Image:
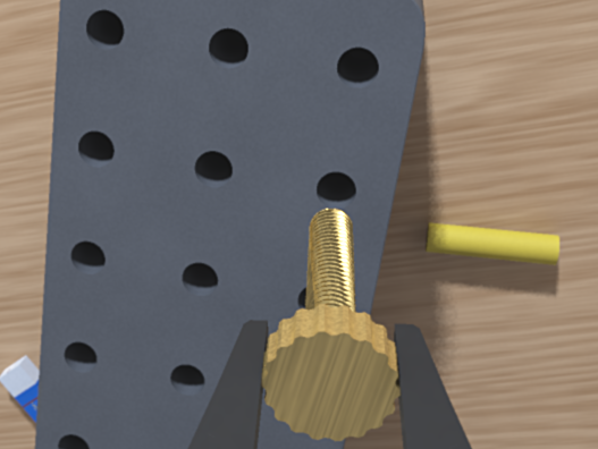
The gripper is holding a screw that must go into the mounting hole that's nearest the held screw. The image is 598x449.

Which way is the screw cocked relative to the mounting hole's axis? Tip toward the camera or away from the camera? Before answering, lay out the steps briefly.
Tip at (331, 226)
30 mm back along its center line: (330, 318)
If it were straight, that would be at (316, 296)
The difference has a component of 18.9 px away from the camera
At about 5.76 px/mm, that's 18.9 / 5.76 = 3.3 mm
Its rear end leans asin(3.3 / 30) = 6° that way, so its tip points toward the camera
=> Toward

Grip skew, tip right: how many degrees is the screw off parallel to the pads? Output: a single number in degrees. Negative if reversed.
0

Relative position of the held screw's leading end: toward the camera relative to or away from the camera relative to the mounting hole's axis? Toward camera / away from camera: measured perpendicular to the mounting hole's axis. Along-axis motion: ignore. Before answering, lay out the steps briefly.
Tip at (331, 226), mounting hole at (336, 190)
Gap along the axis ≈ 27.1 mm
Pushed straight in, it lands at (340, 179)
Its miss has a component of 11.9 px toward the camera
Scale that way ≈ 4.48 px/mm
Offset = 11.9 / 4.48 = 2.7 mm
=> Toward

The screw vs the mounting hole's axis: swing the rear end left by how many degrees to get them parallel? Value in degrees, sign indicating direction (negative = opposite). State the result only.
5
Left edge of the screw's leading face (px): (310, 222)
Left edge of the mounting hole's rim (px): (316, 186)
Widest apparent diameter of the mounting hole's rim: 40 px
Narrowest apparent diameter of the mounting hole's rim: 37 px
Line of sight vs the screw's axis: 29 degrees
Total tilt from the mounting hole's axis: 8 degrees
